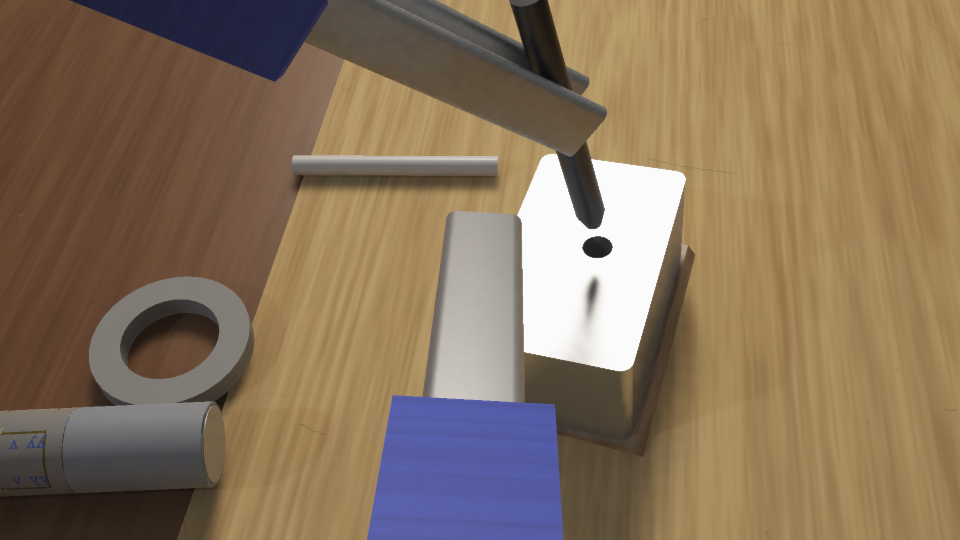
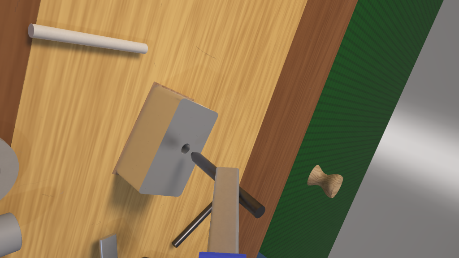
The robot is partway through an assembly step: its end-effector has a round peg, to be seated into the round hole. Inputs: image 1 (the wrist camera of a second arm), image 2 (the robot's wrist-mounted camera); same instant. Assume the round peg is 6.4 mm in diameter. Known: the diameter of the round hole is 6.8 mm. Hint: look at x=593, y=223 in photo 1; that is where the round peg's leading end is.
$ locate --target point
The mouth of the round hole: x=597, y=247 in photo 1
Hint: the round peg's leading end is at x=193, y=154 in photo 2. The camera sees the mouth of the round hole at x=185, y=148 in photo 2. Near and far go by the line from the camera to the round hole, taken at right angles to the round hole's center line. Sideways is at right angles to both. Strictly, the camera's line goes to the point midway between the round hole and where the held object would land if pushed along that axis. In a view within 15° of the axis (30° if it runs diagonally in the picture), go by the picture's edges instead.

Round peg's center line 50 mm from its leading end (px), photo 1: x=540, y=40
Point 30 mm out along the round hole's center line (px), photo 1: x=593, y=146
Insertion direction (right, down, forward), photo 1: [0.11, 0.66, 0.75]
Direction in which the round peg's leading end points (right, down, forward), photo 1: [0.28, 0.62, 0.73]
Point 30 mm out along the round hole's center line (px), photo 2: x=220, y=170
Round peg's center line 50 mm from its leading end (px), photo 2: x=246, y=200
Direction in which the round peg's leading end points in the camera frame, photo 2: [-0.59, -0.39, 0.71]
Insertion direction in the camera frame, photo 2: [-0.71, -0.37, 0.60]
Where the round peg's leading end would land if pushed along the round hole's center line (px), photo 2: x=184, y=149
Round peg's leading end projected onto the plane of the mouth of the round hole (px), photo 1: x=594, y=247

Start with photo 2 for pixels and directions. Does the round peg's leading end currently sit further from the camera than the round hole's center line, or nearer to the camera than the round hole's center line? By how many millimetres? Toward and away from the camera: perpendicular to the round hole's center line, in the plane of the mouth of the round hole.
0 mm

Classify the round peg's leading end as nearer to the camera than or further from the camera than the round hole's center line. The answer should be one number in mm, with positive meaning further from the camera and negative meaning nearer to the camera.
0

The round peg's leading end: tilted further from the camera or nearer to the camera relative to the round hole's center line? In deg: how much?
Further, 8 degrees

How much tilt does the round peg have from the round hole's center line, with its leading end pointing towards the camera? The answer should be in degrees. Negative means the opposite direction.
-8

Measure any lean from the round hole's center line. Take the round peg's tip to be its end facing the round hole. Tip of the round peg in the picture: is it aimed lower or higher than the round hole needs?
higher

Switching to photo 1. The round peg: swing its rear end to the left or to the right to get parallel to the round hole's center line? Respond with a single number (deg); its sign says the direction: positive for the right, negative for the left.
9

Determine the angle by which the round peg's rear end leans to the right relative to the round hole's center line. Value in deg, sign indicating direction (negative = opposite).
-9

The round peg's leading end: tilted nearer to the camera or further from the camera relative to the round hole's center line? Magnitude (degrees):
Further, 1 degree
